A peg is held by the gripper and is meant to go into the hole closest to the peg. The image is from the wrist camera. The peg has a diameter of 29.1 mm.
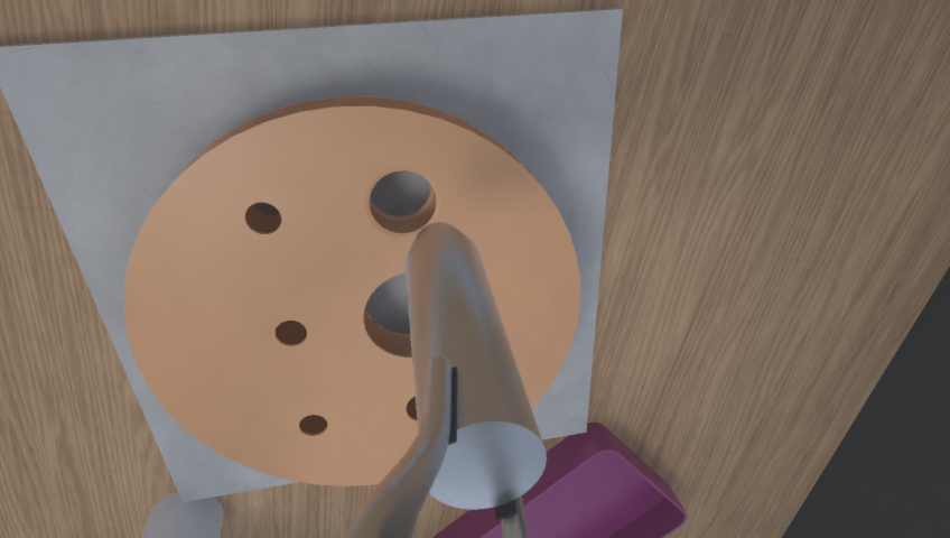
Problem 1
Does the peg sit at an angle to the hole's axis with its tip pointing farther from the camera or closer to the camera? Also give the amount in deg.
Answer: closer, 1°
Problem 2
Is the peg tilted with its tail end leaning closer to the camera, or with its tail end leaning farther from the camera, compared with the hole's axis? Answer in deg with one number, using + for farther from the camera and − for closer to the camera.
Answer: +1
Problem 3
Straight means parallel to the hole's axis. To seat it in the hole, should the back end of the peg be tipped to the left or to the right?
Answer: right
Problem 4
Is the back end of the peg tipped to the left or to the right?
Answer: left
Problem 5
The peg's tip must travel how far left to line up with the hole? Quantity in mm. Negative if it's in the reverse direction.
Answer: +10.7
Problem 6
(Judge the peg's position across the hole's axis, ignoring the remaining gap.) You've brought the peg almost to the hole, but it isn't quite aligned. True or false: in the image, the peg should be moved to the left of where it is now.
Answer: True
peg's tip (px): [439, 244]
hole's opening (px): [403, 203]
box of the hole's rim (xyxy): [369, 171, 436, 234]
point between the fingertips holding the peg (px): [475, 407]
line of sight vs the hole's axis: 22°
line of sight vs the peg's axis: 28°
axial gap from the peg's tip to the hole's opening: 54.7 mm
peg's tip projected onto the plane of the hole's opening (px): [424, 196]
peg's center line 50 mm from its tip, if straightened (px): [459, 309]
